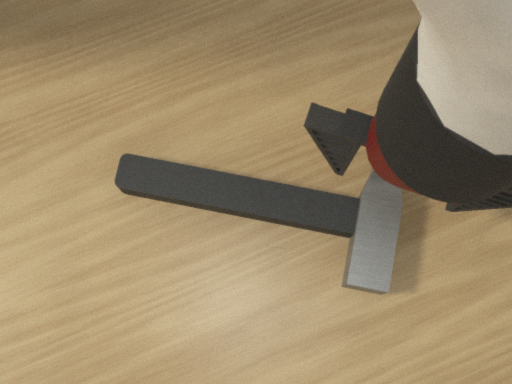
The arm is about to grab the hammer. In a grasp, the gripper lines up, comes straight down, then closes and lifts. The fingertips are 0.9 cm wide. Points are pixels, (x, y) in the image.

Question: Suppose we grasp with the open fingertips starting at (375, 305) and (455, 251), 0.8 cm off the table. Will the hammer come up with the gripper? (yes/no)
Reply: no
